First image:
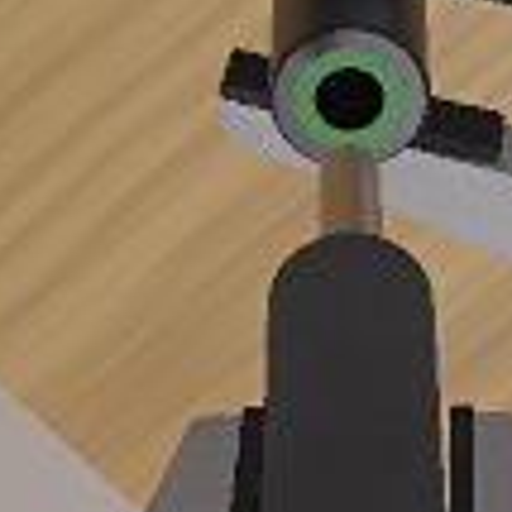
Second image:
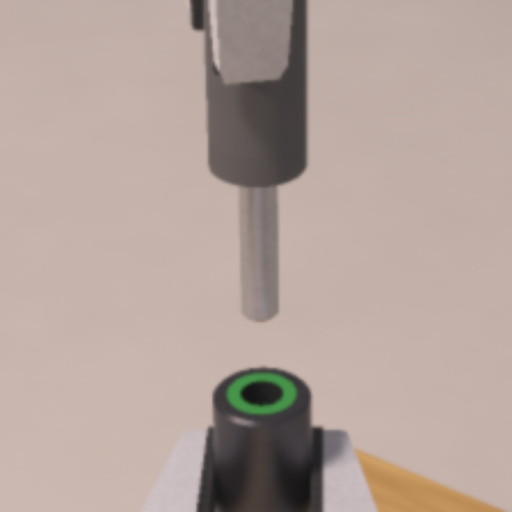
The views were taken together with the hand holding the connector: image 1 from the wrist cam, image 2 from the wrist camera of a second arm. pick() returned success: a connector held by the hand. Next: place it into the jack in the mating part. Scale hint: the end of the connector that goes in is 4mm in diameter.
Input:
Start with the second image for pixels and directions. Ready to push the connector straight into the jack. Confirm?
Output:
Yes. It's lined up and straight, so guide it straight in.

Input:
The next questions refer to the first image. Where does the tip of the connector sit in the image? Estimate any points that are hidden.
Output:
(349, 168)

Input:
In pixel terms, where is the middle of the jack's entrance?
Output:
(349, 99)

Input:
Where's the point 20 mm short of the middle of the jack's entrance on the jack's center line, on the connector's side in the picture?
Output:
(350, 241)

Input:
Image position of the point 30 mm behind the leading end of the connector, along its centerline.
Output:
(352, 410)

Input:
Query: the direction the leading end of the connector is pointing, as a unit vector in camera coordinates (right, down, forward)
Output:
[-0.04, -0.43, 0.90]

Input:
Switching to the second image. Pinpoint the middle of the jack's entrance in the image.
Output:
(261, 393)

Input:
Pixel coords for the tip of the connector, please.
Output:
(260, 315)

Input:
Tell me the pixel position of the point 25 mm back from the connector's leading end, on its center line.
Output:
(256, 100)

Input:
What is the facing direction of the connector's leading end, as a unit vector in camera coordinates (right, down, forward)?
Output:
[-0.01, 0.86, 0.52]

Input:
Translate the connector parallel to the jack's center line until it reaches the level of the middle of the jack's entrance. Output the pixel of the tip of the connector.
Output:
(261, 393)

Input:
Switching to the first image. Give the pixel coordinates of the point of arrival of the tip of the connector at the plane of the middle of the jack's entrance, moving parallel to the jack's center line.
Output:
(348, 99)
